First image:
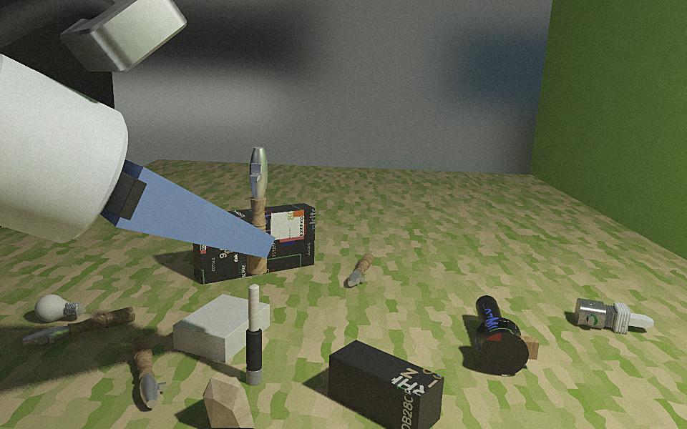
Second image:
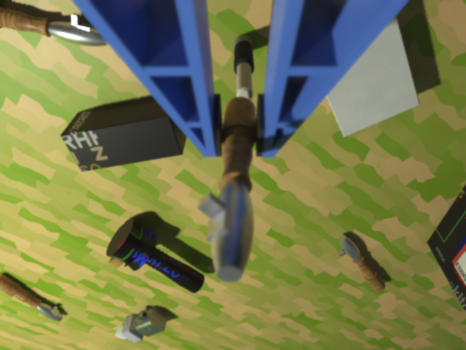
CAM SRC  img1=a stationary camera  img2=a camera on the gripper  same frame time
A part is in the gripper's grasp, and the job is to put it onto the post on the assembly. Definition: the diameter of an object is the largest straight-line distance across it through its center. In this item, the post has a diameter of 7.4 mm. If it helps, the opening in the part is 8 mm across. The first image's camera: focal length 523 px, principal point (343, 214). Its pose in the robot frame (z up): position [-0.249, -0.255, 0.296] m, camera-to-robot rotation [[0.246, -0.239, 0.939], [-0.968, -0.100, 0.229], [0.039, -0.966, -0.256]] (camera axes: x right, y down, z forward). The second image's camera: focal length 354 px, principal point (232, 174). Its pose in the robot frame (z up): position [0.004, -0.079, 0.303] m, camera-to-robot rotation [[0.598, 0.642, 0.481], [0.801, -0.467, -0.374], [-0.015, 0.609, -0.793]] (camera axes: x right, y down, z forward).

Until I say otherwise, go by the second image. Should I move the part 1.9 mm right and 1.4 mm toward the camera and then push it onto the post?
Yes. It's already straight, so go ahead.
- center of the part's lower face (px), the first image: (256, 271)
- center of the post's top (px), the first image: (253, 285)
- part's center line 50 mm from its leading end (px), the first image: (258, 200)
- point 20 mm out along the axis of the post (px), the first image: (253, 258)
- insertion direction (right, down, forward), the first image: [-0.04, 0.97, 0.26]
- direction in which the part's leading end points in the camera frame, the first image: [-0.06, 0.96, 0.28]
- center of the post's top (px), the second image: (244, 96)
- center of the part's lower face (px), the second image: (240, 110)
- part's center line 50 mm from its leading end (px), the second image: (235, 183)
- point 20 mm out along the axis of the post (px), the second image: (245, 117)
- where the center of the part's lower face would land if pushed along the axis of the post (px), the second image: (240, 99)
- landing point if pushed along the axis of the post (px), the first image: (256, 285)
